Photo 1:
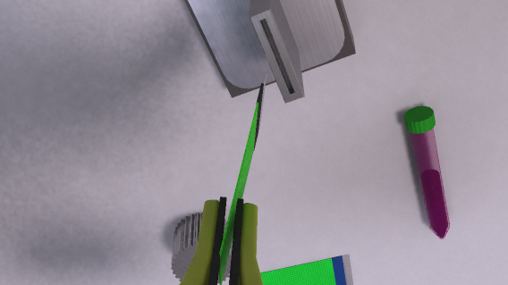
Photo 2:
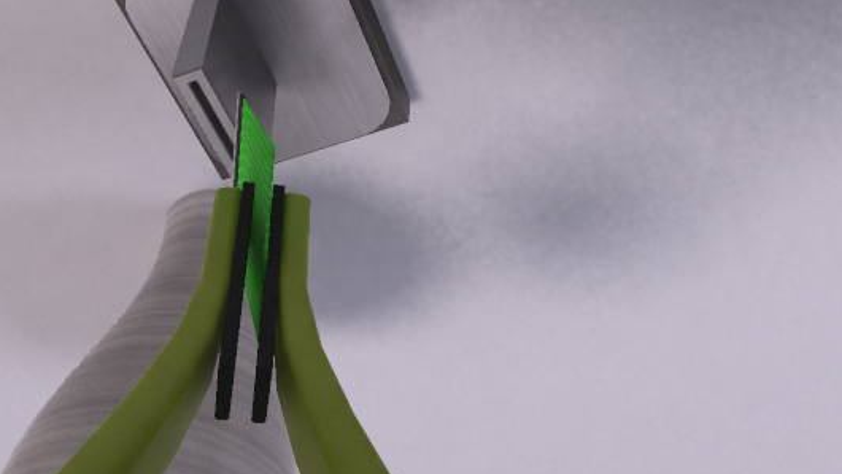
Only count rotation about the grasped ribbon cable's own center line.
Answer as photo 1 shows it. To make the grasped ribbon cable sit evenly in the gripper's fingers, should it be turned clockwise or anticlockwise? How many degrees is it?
clockwise, 2°
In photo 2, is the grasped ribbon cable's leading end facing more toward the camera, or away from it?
away
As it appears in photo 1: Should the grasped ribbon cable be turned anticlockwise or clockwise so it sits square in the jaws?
clockwise
